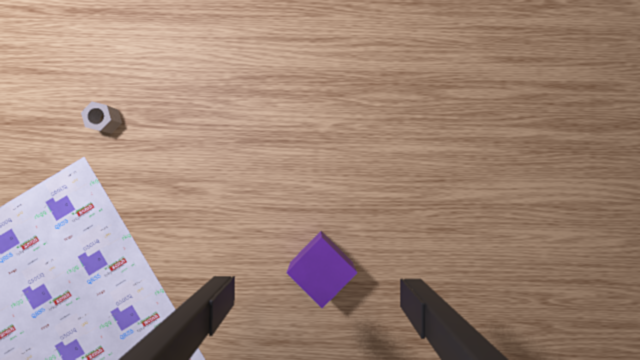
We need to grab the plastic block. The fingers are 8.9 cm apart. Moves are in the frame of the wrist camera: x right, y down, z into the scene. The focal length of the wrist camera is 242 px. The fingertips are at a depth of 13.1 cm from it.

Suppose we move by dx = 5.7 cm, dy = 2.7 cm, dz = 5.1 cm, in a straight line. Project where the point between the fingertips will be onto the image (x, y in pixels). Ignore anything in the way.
(394, 295)

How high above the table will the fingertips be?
6.4 cm

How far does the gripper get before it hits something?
All the way

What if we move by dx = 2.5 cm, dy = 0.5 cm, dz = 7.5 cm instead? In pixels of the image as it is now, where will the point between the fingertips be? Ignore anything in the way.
(347, 257)

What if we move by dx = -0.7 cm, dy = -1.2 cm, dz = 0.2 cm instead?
(305, 268)
